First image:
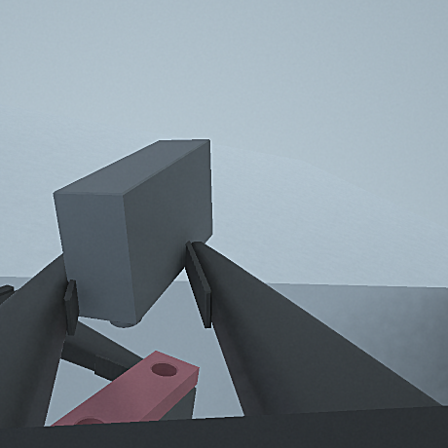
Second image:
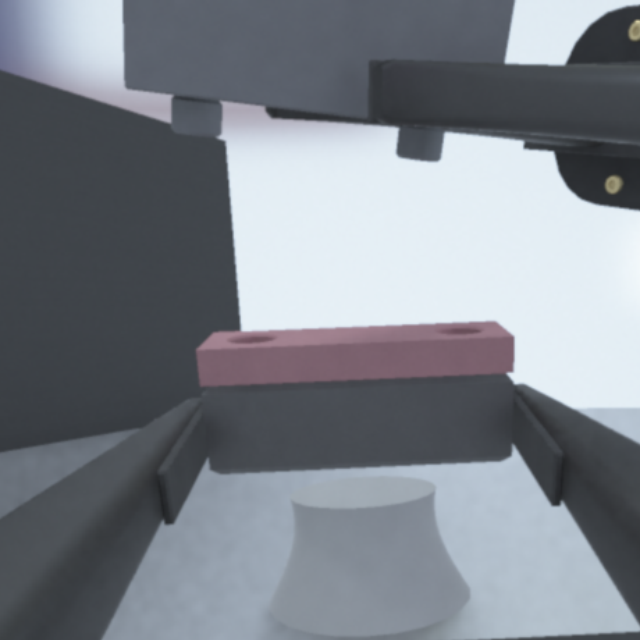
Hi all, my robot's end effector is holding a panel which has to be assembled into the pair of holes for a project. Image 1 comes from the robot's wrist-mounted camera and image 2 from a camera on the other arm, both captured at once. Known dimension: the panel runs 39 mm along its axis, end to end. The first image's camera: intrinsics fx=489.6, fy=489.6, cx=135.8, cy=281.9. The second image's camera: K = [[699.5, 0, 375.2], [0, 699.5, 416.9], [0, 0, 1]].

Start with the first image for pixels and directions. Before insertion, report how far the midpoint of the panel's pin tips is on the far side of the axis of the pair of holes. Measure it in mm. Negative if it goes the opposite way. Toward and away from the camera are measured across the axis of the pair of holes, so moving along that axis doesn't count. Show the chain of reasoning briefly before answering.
The first image: leading end at (155, 288), pair of holes at (131, 394)
The second image: leading end at (311, 147), pair of holes at (355, 334)
Let g be the gap along the axis, d the offset away from the first image's camera, and s the offset to the right in the first image
s ≈ 4.3 mm
In the first image it looks 32.3 mm out along the axis: 0.83 g + 0.56 d - 0.01 s = 32.3
In the second image it looks -6.8 mm across the axis (right is positive): -0.86 d - 0.51 s = -6.8
Solving: g = 35.4 mm, d = 5.4 mm
Final answer: 5.4
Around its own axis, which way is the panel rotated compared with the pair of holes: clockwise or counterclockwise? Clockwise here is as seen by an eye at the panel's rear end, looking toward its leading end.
counterclockwise
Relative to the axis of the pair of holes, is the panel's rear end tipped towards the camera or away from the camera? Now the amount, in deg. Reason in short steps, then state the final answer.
Leading end at (155, 288)
30 mm back along its center line: (147, 191)
If it were straight, that would be at (165, 190)
The difference has a component of 1.4 px towards the camera
At about 0.67 px/mm, that's 1.4 / 0.67 = 2.1 mm
Its rear end leans asin(2.1 / 30) = 4° that way, so its leading end points away from the camera
Final answer: 4° towards
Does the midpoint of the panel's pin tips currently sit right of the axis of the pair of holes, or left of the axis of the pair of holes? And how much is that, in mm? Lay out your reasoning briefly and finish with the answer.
Leading end at (155, 288), pair of holes at (131, 394)
Gap along the axis ≈ 35.4 mm
Pushed straight in, it lands at (145, 386)
Its miss has a component of 13.0 px right
Scale that way ≈ 3.06 px/mm
Offset = 13.0 / 3.06 = 4.2 mm
Final answer: 4.2 mm right
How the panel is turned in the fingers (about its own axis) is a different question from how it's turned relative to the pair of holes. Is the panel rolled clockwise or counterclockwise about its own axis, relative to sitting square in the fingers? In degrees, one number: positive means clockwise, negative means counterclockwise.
26
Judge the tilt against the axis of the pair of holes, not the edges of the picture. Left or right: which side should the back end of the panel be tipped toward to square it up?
Right
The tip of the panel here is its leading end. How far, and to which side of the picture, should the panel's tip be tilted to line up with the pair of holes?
10° to the left
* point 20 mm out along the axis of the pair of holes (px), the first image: (136, 339)
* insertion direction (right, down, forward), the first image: [-0.08, 0.93, 0.36]
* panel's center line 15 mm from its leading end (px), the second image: (317, 58)
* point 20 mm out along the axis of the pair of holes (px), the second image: (351, 231)
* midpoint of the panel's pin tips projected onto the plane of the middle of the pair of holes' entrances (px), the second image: (322, 334)
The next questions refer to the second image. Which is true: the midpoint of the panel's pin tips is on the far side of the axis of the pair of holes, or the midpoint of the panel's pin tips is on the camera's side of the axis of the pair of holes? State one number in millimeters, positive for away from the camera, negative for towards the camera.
1.1
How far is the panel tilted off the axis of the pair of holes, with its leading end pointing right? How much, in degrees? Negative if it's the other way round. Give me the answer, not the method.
-8
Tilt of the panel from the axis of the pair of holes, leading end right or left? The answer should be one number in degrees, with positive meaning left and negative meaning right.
8
